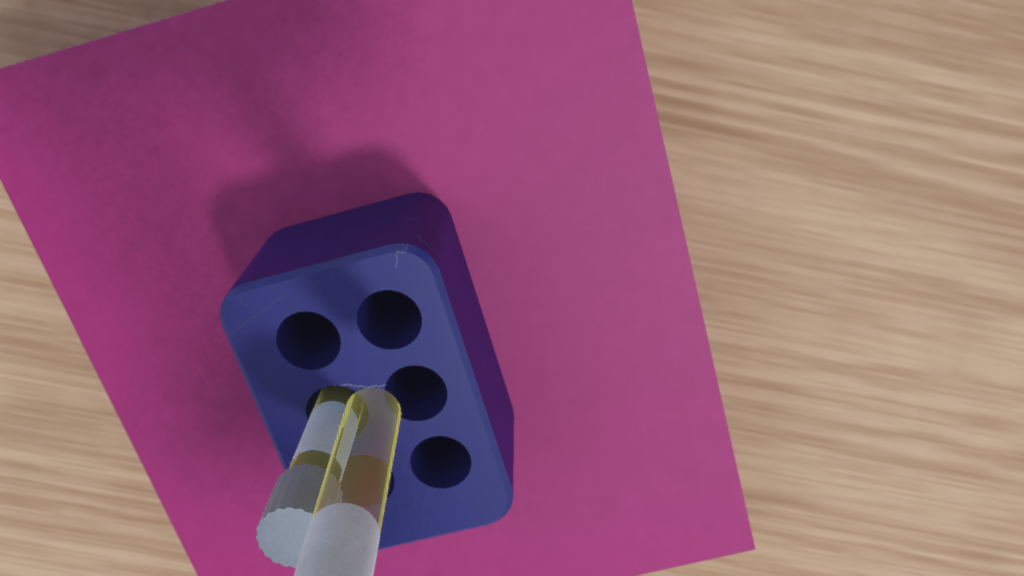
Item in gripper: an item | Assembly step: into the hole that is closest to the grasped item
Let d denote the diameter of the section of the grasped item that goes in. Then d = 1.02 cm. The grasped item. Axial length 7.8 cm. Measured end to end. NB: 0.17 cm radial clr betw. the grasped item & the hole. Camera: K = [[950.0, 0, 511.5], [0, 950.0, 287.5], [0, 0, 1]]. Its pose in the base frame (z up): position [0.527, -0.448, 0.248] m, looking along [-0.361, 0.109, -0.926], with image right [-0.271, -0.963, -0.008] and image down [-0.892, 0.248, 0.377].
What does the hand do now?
Swing the item's tail end 3° farther from the camera, pivoting on its tip. Move the item 2.1 mm left and 5.0 mm closer to the camera. Then guide it straight in.
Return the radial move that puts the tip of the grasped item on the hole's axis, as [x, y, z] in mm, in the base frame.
[5.3, -1.0, 0.0]
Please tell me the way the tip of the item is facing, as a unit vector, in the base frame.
[-0.03, 0.04, -1.00]
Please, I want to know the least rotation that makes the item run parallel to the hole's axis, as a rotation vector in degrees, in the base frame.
[-3, -2, 0]
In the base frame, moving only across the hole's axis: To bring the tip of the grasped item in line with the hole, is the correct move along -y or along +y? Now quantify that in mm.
-y, 1.0 mm
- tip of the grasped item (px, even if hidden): (373, 410)
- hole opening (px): (389, 320)
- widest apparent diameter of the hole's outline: 66 px
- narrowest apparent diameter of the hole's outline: 59 px
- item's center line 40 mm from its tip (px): (342, 538)
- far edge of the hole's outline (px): (381, 348)
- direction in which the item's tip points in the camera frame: [-0.03, -0.34, 0.94]
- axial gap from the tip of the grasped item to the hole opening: 28.4 mm
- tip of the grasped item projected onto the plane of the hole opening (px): (393, 343)
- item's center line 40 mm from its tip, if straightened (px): (333, 548)
